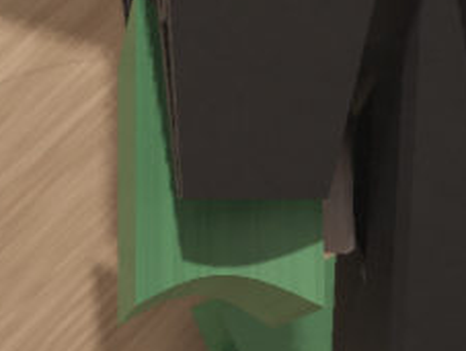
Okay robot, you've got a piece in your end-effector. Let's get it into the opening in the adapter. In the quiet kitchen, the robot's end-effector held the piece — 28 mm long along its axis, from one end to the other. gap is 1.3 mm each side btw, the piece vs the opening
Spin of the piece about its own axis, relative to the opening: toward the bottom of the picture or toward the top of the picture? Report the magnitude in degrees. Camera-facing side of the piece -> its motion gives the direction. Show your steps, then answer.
Across its leading end, its midline runs from (342, 98) to (346, 249)
Matched to the opening, that would run from (346, 96) to (342, 249)
So it's rolled about 12° toward the top of the picture
So: up, 12°
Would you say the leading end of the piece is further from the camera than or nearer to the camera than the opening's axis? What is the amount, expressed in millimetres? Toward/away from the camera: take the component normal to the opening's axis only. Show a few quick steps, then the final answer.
Leading end at (344, 173), opening at (358, 173)
Gap along the axis ≈ 3.7 mm
Pushed straight in, it lands at (374, 173)
Its miss has a component of 16.1 px nearer to the camera
Scale that way ≈ 2.05 px/mm
Offset = 16.1 / 2.05 = 7.9 mm
So: nearer, 7.9 mm
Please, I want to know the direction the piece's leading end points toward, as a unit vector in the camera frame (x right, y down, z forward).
[1.00, 0.01, -0.06]
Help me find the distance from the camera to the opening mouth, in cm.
17.1 cm
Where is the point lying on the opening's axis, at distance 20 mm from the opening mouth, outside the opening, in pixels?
(208, 169)
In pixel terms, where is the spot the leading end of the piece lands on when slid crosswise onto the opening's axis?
(330, 172)
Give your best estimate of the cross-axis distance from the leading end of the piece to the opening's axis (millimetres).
7.9 mm
